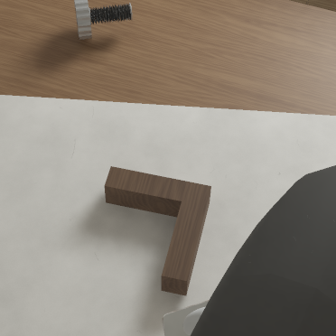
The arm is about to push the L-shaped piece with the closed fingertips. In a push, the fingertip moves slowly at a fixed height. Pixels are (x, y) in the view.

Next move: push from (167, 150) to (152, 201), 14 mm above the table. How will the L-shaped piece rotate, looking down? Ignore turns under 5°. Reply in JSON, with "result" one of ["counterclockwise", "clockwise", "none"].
{"result": "counterclockwise"}
